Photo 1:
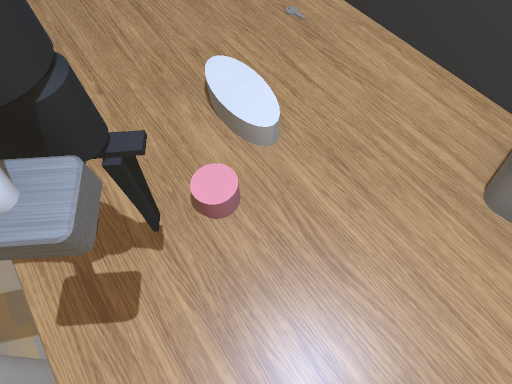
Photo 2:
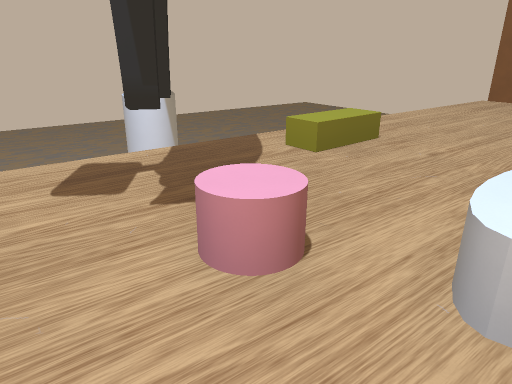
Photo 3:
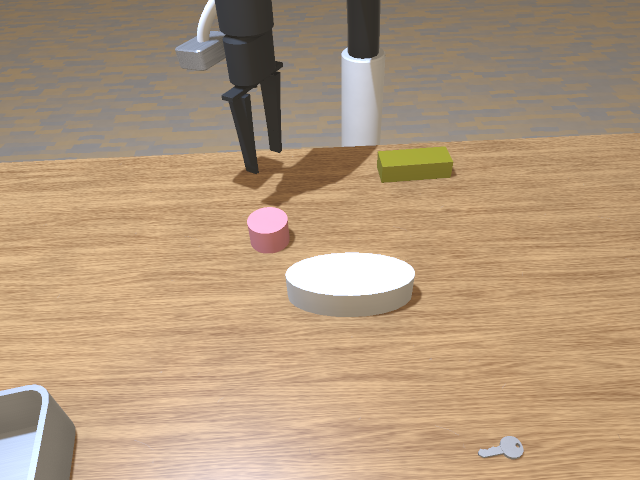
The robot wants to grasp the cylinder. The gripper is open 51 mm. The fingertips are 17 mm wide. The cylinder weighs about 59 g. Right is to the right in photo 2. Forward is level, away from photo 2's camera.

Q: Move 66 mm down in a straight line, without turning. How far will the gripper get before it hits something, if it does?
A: About 59 mm
